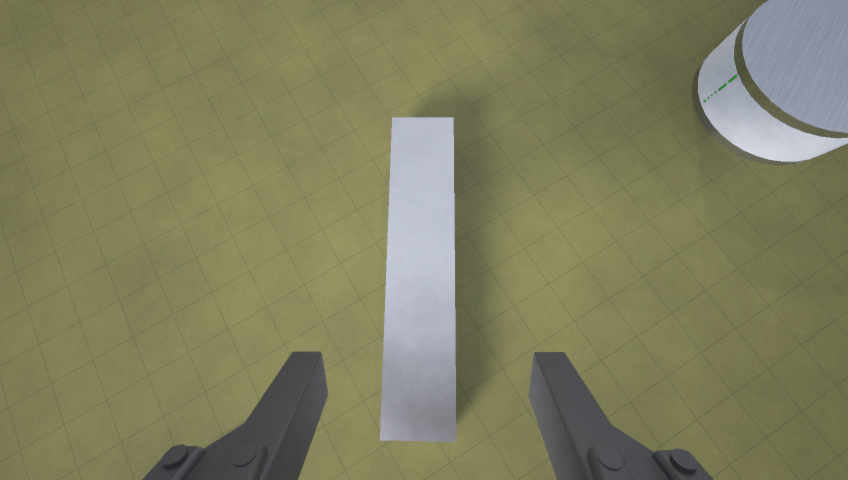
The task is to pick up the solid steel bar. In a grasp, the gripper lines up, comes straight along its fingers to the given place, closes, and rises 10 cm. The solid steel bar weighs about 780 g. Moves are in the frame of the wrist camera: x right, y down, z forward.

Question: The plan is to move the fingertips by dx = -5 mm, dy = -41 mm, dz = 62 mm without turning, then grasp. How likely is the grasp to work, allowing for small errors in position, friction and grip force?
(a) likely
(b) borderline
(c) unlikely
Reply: b
